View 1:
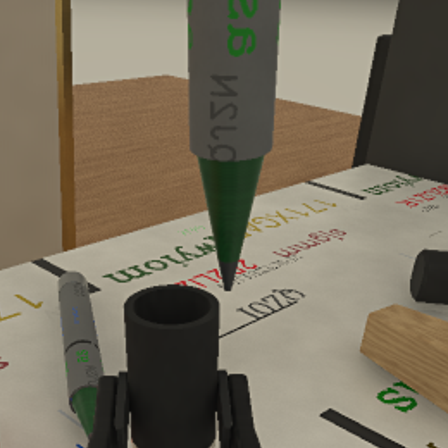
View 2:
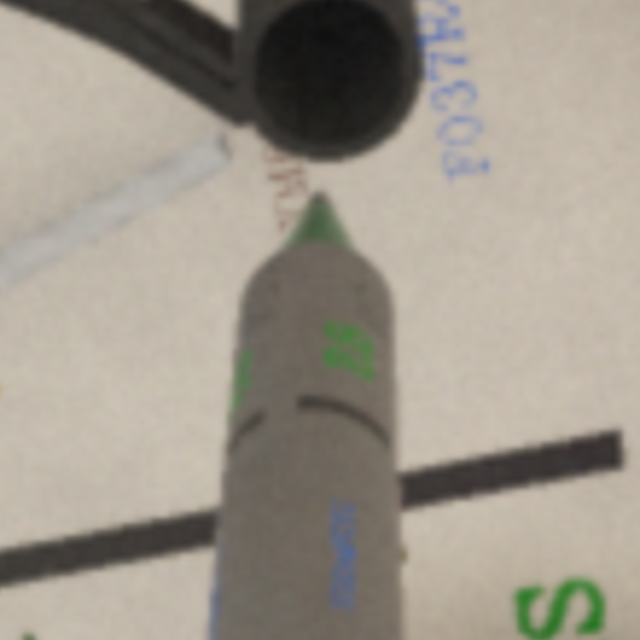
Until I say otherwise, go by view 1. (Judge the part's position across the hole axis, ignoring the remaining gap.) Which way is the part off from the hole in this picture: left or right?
right

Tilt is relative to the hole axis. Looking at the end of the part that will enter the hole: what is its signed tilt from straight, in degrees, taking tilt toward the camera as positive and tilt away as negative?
-3°

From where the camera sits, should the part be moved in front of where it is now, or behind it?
in front
